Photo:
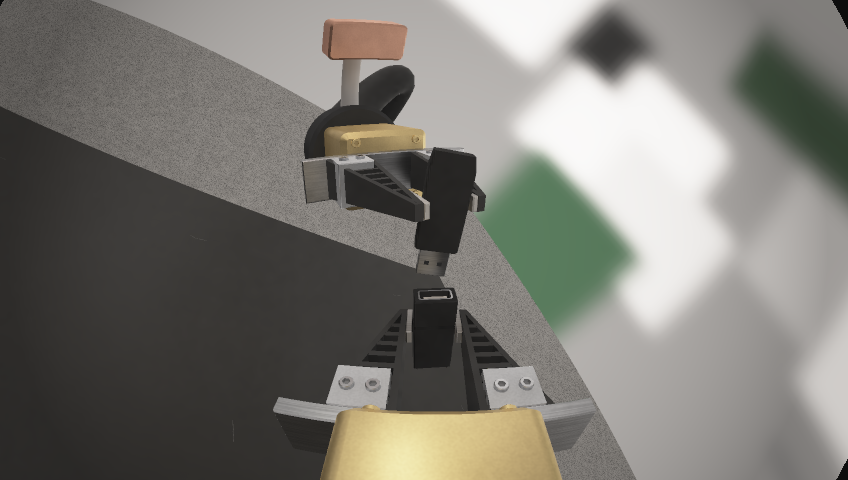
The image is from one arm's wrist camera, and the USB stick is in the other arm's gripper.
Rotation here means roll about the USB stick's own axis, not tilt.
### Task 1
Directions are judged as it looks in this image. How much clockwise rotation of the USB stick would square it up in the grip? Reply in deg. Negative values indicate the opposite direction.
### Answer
-24.2
